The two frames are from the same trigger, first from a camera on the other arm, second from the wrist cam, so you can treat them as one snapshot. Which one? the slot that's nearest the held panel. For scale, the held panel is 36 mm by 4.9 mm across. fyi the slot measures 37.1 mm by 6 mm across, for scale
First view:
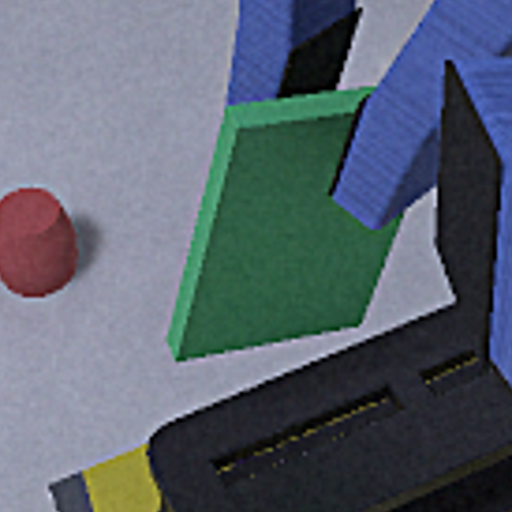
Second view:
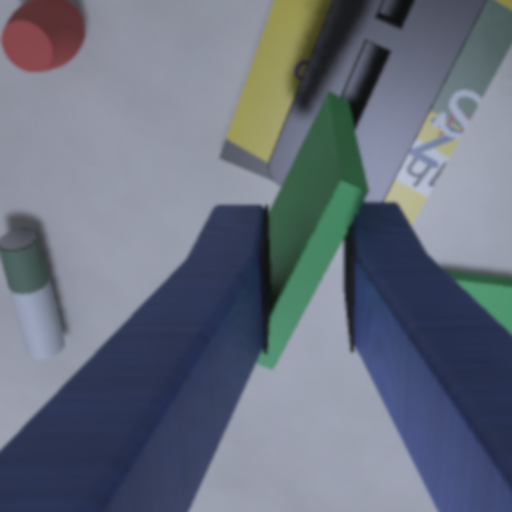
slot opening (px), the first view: (309, 432)
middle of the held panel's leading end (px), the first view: (264, 333)
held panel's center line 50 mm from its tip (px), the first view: (328, 135)
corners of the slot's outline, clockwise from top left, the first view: (212, 459), (388, 383), (404, 406), (226, 484)
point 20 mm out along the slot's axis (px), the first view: (306, 365)
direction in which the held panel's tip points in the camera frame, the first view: [-0.16, 0.72, 0.67]
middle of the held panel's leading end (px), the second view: (303, 164)
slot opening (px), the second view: (349, 110)
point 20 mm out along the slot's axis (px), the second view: (338, 145)
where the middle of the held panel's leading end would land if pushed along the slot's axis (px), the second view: (320, 118)
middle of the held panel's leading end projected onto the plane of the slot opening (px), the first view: (270, 419)
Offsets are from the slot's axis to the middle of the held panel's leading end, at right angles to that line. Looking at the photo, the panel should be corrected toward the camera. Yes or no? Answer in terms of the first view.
Yes
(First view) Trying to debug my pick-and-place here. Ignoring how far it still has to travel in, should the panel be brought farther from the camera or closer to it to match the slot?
Closer
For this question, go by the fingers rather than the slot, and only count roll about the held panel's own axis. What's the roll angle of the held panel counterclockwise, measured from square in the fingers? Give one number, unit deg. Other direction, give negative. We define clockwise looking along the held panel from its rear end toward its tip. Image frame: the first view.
-26
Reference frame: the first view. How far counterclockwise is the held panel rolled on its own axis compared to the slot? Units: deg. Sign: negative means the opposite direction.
-4
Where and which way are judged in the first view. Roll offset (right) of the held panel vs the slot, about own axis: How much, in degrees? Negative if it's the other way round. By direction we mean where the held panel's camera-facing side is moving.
-4
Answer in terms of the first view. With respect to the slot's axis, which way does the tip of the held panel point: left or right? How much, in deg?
left, 14°
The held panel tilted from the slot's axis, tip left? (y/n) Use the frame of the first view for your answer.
yes
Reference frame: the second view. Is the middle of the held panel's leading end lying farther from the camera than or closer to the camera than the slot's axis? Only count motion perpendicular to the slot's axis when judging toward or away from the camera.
farther
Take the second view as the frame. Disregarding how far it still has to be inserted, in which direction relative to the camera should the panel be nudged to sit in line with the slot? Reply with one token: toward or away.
toward
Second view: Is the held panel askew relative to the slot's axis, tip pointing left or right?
left
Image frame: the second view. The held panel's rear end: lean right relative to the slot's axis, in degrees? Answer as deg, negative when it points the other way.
7
